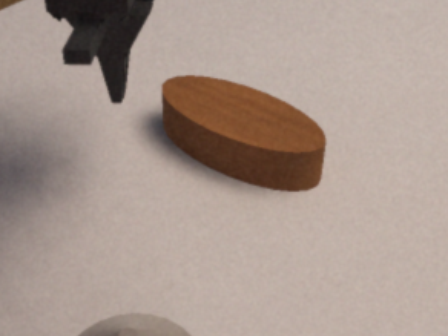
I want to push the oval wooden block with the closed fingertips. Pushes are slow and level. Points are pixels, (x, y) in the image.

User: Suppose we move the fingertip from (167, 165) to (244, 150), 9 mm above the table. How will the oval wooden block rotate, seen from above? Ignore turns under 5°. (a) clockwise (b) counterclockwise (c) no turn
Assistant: b
